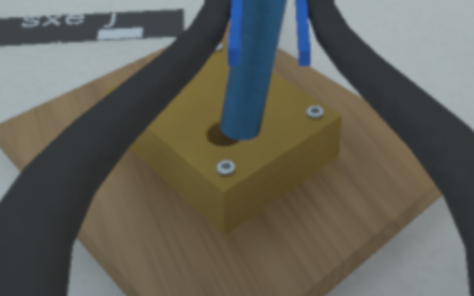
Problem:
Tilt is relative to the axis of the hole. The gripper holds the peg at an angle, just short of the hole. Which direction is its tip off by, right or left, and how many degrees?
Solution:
Left, 10 degrees
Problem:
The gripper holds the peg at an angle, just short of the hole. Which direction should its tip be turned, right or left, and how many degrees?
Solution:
Right, 10 degrees
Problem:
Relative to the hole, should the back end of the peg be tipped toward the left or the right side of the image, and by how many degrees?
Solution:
Toward the left side, 10 degrees
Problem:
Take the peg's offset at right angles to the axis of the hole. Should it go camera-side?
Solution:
No.
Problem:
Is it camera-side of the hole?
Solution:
Yes.
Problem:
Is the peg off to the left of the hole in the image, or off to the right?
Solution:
It's off to the right.
